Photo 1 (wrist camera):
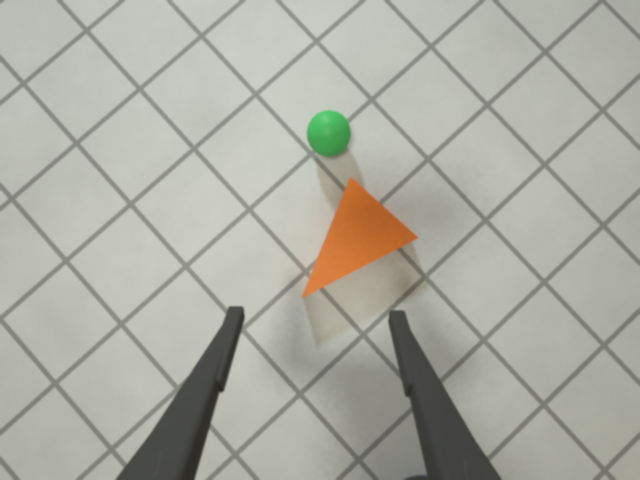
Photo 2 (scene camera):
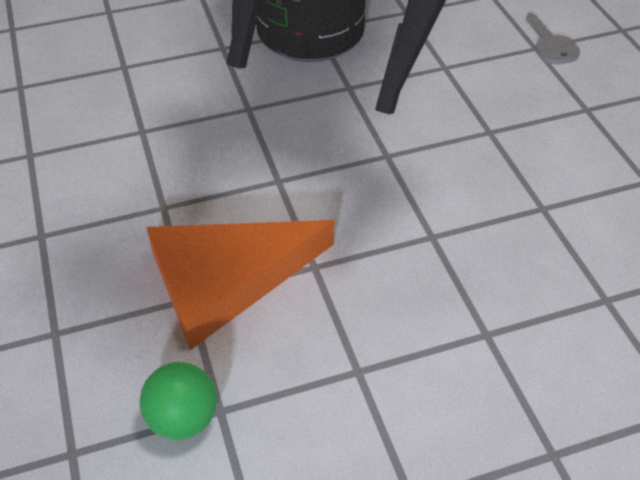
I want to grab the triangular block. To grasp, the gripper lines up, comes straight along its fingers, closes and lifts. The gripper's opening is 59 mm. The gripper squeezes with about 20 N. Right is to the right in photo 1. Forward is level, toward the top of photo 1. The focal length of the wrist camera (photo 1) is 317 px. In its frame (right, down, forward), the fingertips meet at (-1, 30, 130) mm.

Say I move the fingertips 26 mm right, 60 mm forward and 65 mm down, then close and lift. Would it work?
No.

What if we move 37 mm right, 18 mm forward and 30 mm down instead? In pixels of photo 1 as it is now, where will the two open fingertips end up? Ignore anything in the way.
(332, 266) and (448, 269)

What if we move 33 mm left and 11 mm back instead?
(162, 339) and (307, 342)

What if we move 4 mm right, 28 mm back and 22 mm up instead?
(240, 407) and (416, 411)

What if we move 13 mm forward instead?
(245, 281) and (388, 284)

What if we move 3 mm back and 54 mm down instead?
(266, 301) and (368, 304)

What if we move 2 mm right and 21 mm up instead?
(237, 322) and (409, 326)

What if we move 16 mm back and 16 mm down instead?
(252, 341) and (381, 344)

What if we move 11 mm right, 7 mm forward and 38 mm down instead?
(283, 287) and (393, 289)
